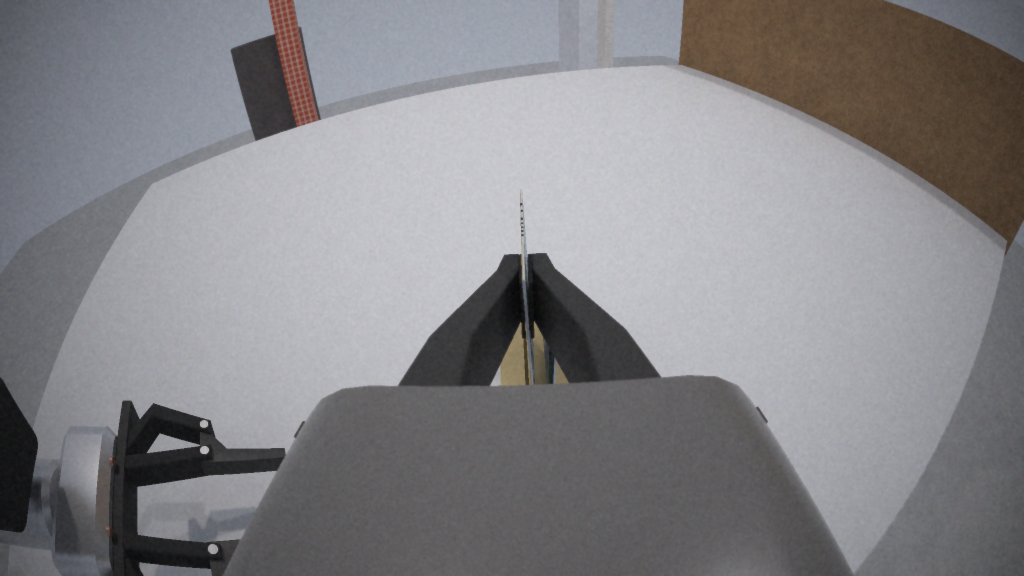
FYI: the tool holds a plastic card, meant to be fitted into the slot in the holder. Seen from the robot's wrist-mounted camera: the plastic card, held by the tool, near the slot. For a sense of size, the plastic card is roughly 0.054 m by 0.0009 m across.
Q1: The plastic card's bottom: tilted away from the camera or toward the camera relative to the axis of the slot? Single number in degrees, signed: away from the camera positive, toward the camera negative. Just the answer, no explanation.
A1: 1
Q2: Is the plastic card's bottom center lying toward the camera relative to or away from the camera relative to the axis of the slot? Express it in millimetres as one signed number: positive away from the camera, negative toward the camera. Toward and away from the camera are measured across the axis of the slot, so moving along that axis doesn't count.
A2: -3.6
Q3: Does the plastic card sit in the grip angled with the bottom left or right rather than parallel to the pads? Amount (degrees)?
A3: Right, 2°
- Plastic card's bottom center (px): (533, 378)
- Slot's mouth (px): (526, 375)
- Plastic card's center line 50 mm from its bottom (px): (528, 303)
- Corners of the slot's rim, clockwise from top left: (523, 334), (526, 334), (531, 422), (527, 422)
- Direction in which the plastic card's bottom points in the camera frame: [0.08, 0.74, 0.67]
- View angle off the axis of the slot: 37°
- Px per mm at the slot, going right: 2.0
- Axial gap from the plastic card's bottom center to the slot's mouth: 2.3 mm
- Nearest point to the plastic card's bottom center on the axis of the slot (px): (526, 372)
